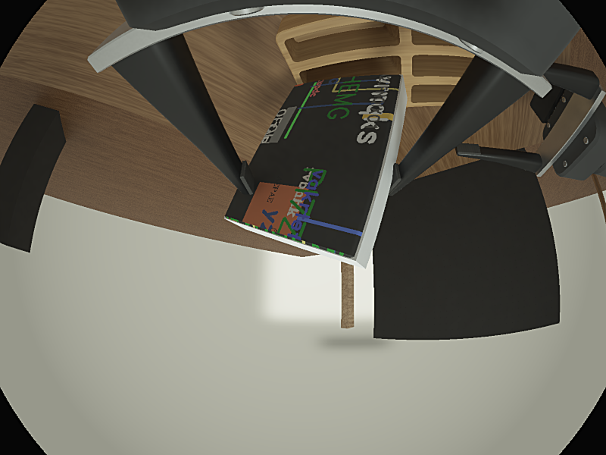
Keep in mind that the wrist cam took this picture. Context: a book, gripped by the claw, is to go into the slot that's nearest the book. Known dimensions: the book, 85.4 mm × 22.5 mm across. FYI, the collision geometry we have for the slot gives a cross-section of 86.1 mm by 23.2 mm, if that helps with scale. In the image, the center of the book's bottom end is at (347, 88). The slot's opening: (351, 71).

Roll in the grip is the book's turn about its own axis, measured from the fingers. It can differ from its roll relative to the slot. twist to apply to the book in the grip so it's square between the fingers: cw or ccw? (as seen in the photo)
cw
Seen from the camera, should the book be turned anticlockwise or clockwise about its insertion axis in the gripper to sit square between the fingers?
Clockwise
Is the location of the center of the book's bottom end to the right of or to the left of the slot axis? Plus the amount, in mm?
6.5 mm left
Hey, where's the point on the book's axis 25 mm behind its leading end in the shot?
(337, 110)
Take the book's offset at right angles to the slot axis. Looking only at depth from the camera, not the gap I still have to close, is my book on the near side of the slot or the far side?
It's on the near side.
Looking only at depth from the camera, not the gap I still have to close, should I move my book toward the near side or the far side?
Toward the far side.
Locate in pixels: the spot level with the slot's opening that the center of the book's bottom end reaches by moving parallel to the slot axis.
(342, 69)
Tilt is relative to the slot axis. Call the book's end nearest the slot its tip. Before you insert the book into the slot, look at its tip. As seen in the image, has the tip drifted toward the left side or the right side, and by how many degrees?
The right side, 21 degrees
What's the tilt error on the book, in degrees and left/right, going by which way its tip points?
21° right
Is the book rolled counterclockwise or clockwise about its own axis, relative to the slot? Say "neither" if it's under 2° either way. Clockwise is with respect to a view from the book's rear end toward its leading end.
counterclockwise
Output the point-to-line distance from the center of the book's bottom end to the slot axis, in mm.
7.8
